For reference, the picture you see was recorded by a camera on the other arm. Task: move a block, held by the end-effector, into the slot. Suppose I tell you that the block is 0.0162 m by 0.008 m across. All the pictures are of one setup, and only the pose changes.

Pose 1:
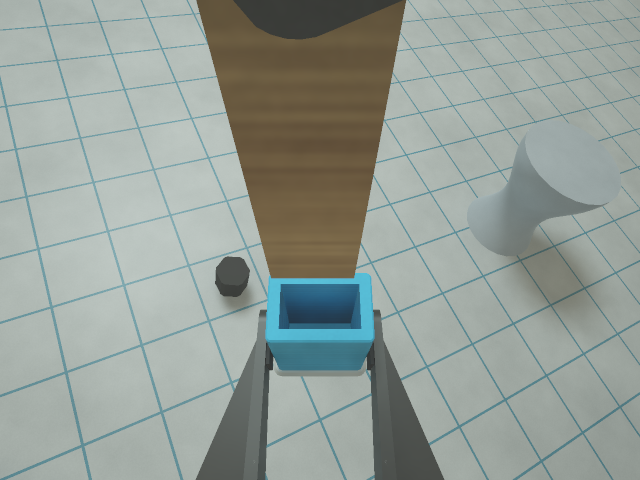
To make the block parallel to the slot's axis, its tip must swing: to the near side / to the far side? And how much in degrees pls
0 degrees

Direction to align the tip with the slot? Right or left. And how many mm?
1 mm right

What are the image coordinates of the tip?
x=312, y=260

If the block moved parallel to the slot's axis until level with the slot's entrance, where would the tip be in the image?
x=314, y=297

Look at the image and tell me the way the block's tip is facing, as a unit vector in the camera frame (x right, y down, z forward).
[0.00, 0.45, 0.89]

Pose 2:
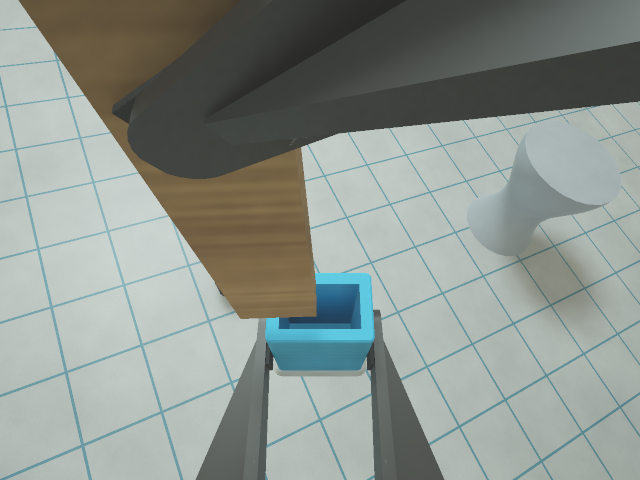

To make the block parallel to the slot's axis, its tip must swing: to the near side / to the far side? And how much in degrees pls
0 degrees

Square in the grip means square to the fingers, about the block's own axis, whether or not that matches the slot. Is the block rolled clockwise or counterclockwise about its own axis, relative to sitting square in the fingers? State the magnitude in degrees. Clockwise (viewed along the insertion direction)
0 degrees

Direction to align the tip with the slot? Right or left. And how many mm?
9 mm right

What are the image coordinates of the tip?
x=279, y=300

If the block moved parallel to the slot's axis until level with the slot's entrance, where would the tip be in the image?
x=282, y=315

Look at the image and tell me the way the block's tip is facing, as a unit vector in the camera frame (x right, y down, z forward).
[0.03, 0.44, 0.90]
